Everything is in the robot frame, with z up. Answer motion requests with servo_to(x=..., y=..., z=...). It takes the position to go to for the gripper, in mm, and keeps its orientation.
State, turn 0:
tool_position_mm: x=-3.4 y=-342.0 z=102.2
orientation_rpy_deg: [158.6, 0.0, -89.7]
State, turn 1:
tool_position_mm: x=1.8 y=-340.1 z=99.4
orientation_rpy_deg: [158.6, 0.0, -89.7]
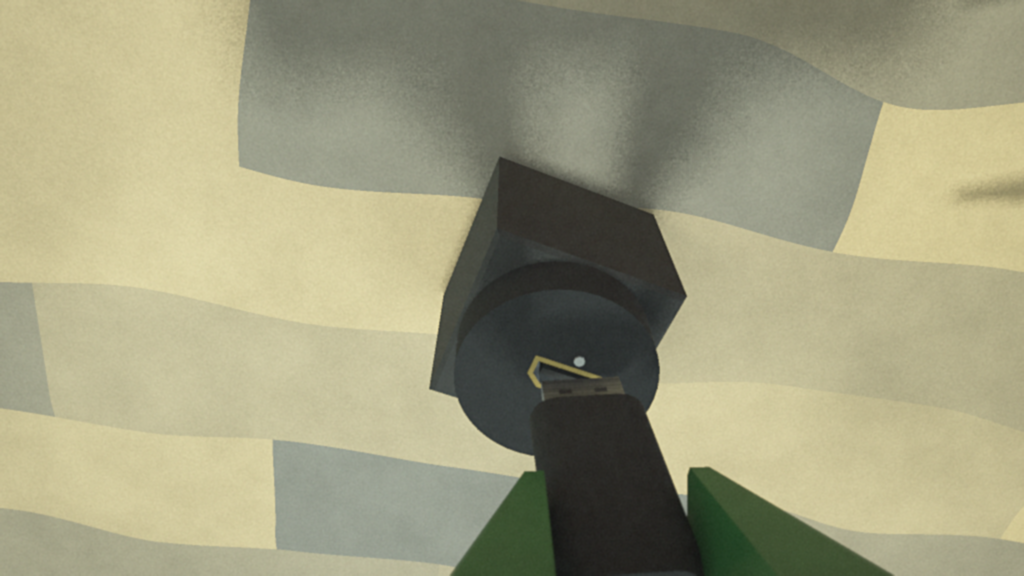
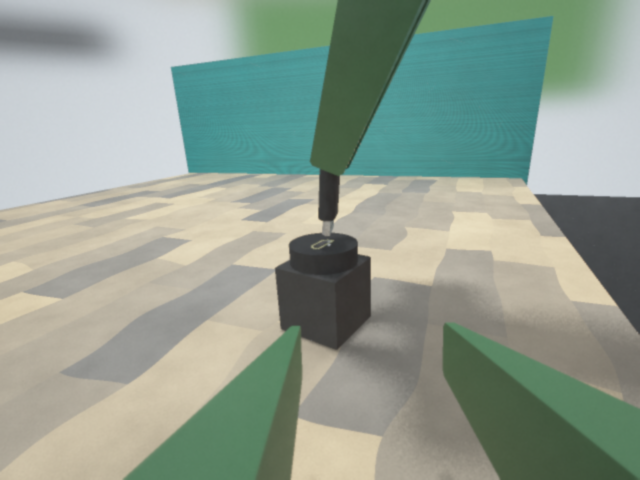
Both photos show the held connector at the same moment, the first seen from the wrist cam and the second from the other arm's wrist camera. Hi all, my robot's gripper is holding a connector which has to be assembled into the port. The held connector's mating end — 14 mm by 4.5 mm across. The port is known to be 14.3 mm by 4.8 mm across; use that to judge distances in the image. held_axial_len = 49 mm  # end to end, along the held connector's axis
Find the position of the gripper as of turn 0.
x=-3.4 y=-342.0 z=102.2
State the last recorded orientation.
[158.6, 0.0, -89.7]
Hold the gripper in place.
servo_to(x=1.8, y=-340.1, z=99.4)
